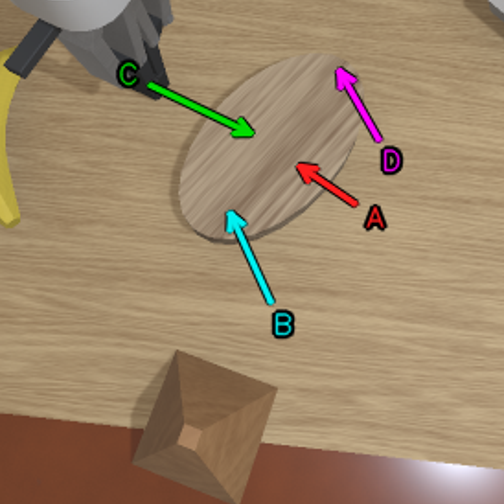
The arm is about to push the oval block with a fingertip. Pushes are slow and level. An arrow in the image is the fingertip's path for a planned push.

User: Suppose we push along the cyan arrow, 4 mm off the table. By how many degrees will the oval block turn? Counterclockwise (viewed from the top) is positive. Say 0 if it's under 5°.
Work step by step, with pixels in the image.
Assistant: The push goes from (270, 301) to (230, 213).
In the image, it goes mostly up.
The center of mass is at (274, 145).
The push's line passes left of the center of mass.
Pushing up, left of the center of mass, turns it clockwise.
Answer: -16
